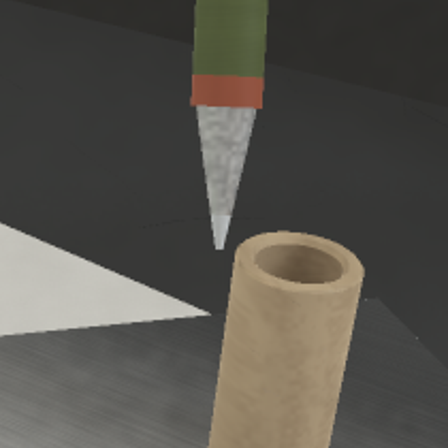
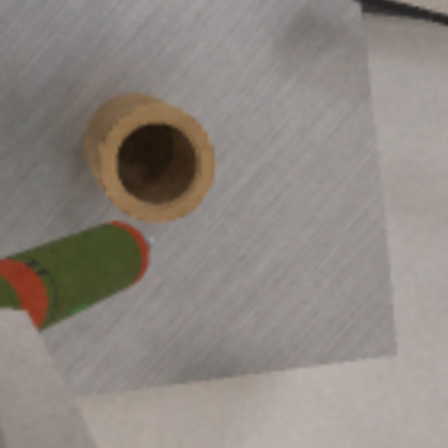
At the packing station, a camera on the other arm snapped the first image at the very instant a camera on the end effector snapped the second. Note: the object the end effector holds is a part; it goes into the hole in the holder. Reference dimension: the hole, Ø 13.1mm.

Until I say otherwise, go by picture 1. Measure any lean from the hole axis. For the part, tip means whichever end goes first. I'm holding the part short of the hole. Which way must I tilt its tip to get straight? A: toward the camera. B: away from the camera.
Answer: B
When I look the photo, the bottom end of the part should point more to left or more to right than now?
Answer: left
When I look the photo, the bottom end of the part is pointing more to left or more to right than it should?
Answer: right
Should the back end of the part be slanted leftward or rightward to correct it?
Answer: It should be slanted rightward.
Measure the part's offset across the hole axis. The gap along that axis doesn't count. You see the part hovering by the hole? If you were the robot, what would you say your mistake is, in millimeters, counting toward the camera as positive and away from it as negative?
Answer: +3.0 mm
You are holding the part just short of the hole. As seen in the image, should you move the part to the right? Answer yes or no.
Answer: Yes
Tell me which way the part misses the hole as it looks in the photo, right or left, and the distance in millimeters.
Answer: Left, 11.8 millimeters
